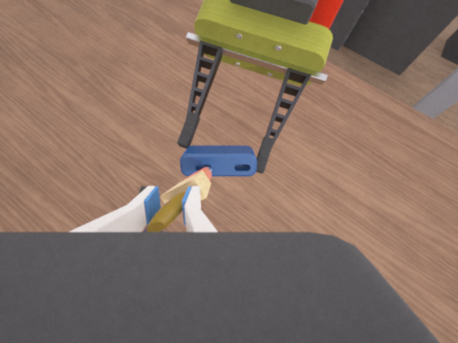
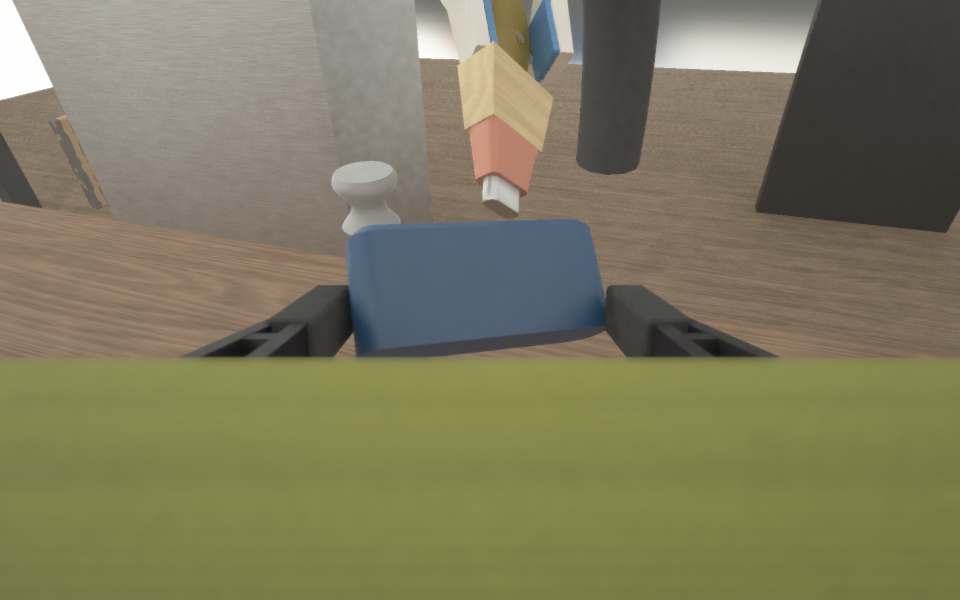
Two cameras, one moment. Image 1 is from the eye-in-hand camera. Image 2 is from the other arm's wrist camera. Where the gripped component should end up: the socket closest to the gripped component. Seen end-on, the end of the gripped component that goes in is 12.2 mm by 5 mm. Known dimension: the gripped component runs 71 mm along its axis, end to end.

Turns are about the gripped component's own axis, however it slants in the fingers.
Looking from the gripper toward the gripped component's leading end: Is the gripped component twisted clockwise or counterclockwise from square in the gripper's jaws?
counterclockwise
